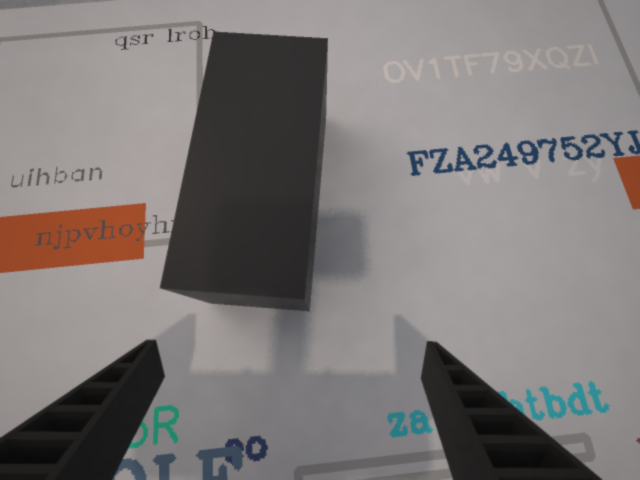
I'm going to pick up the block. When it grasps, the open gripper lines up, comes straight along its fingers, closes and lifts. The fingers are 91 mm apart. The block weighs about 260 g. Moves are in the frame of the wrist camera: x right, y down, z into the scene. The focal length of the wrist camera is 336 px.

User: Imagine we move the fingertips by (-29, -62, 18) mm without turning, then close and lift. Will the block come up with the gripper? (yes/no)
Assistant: yes
